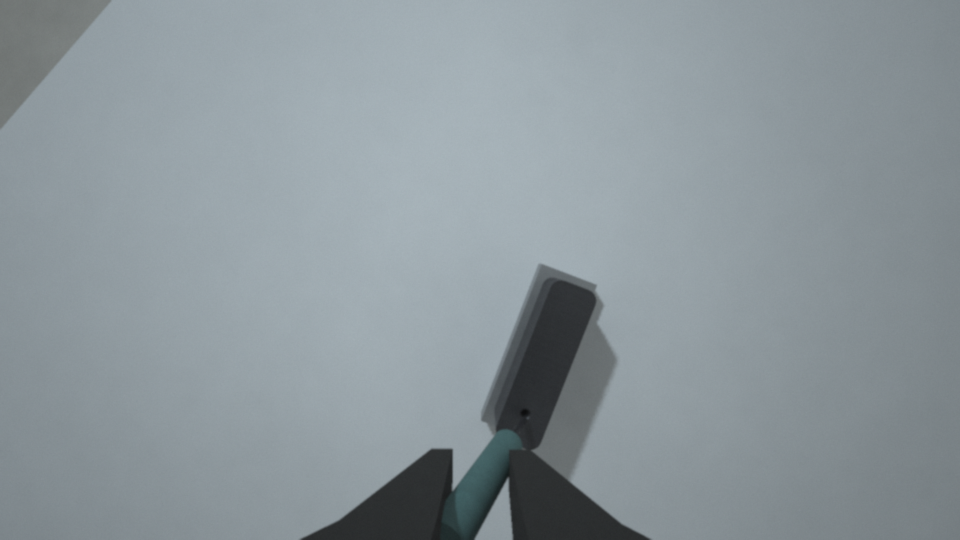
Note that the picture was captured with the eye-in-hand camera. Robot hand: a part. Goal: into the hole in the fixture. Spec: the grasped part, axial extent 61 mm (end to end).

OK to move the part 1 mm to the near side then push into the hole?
No. Swing the part's tail end 20° right and 6° to the far side, pivoting on its tip. Then make that move, and push it straight in.
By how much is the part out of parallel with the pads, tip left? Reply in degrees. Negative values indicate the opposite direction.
-20
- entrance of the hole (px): (525, 414)
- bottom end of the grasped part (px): (525, 416)
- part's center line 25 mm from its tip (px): (501, 454)
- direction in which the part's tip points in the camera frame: [0.35, -0.03, 0.93]
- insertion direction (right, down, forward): [0.01, -0.04, 1.00]
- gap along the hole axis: 0 mm
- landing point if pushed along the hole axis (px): (525, 416)
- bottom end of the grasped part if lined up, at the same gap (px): (525, 414)
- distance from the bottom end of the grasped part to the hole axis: 1 mm
